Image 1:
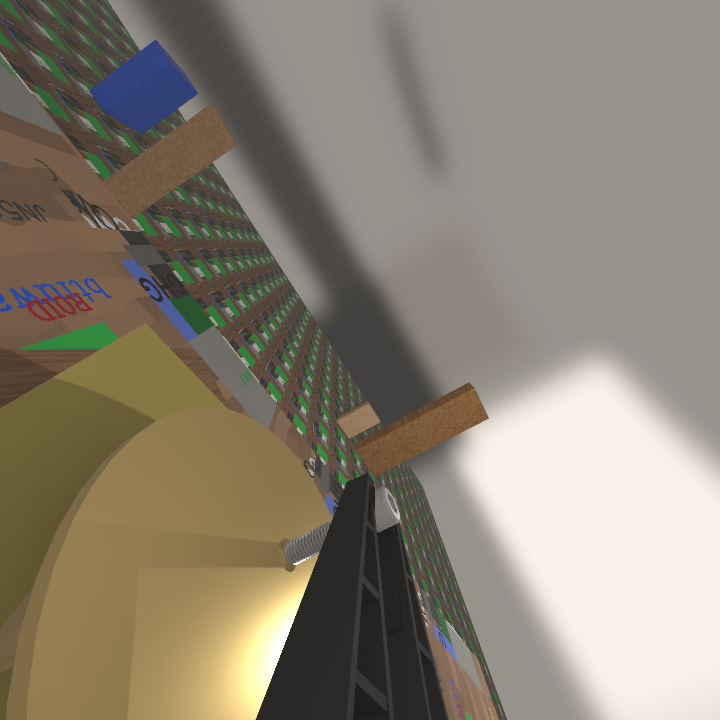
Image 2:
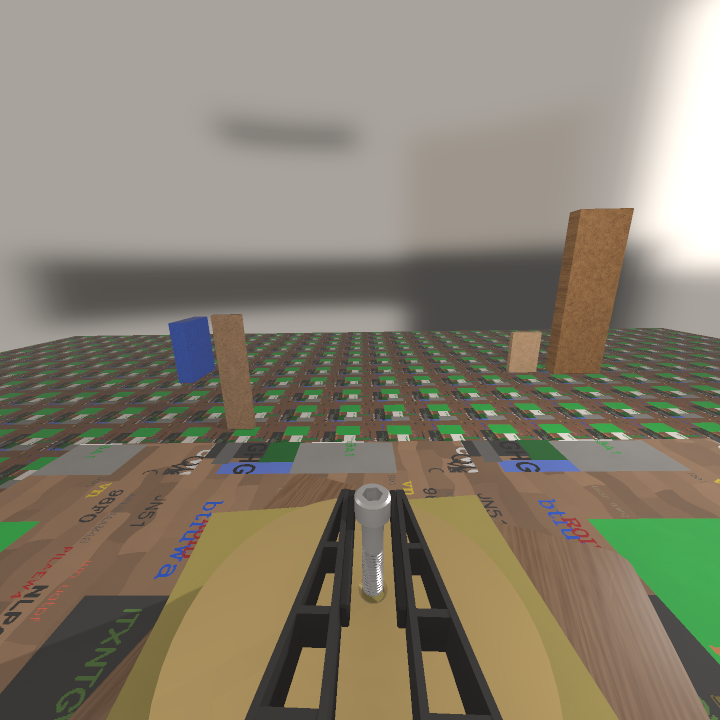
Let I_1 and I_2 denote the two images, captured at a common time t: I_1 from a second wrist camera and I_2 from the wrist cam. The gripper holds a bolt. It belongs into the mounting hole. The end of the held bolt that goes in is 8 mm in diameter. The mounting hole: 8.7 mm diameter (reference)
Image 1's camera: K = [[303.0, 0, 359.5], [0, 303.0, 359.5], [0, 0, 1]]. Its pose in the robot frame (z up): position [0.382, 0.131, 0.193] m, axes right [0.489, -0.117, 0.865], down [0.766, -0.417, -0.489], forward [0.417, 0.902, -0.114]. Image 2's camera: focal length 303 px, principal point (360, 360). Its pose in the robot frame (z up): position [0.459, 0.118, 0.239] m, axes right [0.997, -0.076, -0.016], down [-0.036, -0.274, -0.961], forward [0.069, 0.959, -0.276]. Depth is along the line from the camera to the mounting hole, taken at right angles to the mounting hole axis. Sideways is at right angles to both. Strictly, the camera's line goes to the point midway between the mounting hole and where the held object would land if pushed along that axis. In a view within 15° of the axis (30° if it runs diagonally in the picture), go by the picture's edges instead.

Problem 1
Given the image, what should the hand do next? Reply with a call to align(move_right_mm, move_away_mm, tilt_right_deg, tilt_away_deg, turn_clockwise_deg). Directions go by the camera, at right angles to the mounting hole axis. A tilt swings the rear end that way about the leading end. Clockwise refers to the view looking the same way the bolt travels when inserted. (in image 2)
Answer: align(0.0, 0.3, 0, 0, 0)
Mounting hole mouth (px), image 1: (287, 554)
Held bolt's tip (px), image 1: (291, 553)
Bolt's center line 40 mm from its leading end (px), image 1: (388, 504)
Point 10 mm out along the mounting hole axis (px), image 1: (311, 542)
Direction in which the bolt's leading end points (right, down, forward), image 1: [-0.86, 0.49, 0.11]
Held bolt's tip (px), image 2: (372, 586)
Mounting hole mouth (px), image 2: (372, 588)
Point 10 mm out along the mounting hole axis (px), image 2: (372, 568)
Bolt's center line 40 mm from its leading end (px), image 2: (372, 497)
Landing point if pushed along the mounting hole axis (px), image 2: (372, 589)
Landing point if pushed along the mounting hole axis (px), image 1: (287, 555)
